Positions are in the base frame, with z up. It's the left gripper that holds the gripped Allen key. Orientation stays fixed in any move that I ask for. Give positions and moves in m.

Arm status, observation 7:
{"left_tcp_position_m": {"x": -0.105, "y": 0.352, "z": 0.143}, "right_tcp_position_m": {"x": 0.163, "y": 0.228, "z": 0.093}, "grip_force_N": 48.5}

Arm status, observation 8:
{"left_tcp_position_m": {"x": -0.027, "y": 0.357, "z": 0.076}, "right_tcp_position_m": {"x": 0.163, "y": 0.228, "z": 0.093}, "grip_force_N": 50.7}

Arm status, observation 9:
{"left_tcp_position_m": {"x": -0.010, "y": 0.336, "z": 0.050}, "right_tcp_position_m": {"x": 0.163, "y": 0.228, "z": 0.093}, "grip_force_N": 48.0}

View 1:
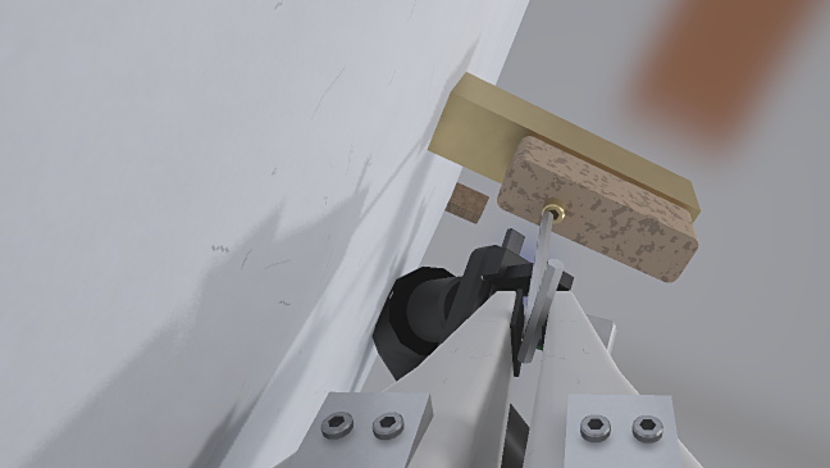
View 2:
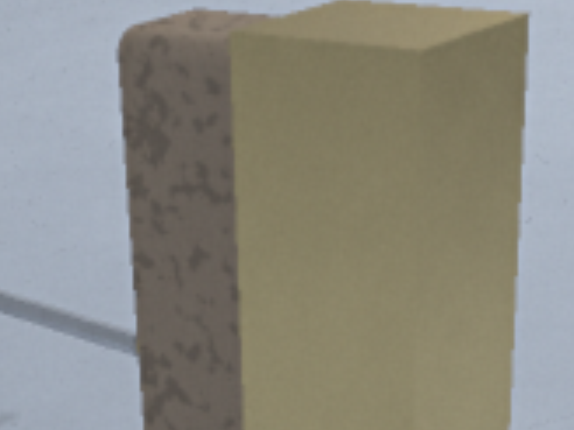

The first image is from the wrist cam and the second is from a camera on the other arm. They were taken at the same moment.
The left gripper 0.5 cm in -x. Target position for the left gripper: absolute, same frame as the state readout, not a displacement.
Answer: {"x": -0.015, "y": 0.336, "z": 0.050}

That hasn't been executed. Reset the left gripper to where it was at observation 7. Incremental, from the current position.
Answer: {"x": -0.095, "y": 0.016, "z": 0.093}
